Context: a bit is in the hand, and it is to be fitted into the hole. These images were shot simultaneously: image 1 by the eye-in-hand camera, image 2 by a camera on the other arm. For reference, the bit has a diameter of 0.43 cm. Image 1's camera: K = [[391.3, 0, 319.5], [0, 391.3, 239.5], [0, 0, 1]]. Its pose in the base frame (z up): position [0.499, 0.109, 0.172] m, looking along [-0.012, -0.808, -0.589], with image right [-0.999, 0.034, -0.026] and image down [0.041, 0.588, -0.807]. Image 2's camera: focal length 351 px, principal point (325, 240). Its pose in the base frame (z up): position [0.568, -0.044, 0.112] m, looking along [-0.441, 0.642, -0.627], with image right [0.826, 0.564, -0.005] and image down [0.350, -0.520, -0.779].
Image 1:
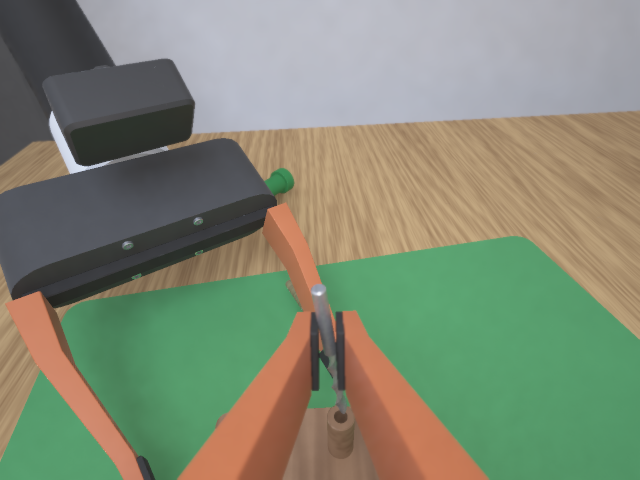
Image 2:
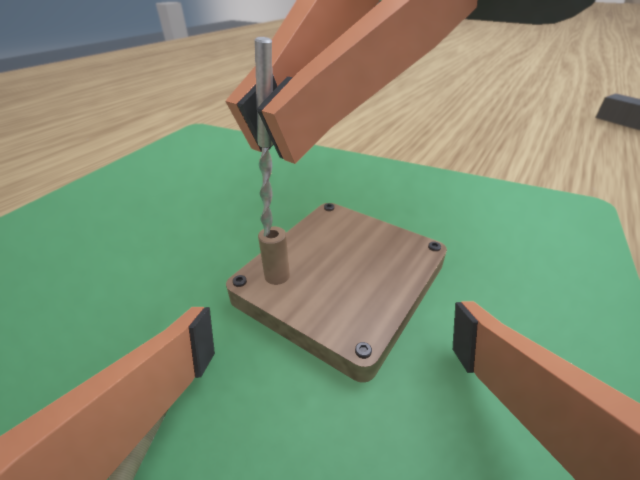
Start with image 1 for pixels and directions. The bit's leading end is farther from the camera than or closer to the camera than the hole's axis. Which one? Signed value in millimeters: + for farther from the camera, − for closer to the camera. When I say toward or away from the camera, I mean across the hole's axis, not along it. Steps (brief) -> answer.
Image 1: bottom at (341, 409), hole at (340, 416)
Image 2: bottom at (266, 232), hole at (271, 234)
Let g be the gap along the axis, d the offset away from image 1's camera, and s the offset to the right in image 1
s ≈ 0.4 mm
In image 1 it looks 2.6 mm out along the axis: 0.49 g + 0.87 d = 2.6
In image 2 it looks 0.6 mm out along the axis: 0.8 g - 0.38 d + 0.47 s = 0.6
Solving: g = 1.5 mm, d = 2.1 mm
So: 2.1
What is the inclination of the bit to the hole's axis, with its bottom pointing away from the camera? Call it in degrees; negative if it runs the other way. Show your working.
If it were straight, the bit would be seen about 31° from end-on
It's seen about 29° from end-on
Its upper end leans 31 - 29 = 2° closer to the camera, so its bottom points farther from the camera
So: 2
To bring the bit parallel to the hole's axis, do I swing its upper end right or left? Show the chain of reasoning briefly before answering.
Bottom at (341, 409)
50 mm back along its center line: (324, 321)
If it were straight, that would be at (343, 317)
The difference has a component of 18.4 px left
At about 3.34 px/mm, that's 18.4 / 3.34 = 5.5 mm
Its upper end leans asin(5.5 / 50) = 6° that way, so its bottom points right
So: right
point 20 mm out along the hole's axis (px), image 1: (341, 385)
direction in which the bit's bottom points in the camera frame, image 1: [0.14, 0.79, 0.60]
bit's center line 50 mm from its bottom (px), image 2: (264, 94)
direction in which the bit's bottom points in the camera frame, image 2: [-0.10, 0.74, 0.66]
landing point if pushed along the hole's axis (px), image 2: (267, 236)
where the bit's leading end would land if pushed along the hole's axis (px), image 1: (341, 411)
